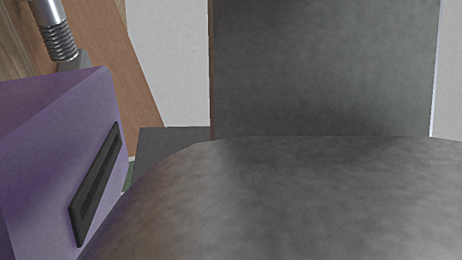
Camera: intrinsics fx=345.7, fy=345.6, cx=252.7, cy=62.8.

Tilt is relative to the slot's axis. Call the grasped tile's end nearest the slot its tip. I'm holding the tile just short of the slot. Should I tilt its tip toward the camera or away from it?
Away from the camera.
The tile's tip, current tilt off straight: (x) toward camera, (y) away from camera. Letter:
x
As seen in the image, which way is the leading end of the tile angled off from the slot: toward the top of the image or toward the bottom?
top
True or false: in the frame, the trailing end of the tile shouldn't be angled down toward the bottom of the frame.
True
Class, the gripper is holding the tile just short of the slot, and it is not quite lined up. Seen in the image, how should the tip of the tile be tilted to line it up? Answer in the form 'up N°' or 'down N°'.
down 10°
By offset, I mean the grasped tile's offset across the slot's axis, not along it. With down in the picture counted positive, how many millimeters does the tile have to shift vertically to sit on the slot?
1.2 mm
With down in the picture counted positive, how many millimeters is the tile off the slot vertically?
-1.2 mm
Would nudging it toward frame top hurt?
Yes
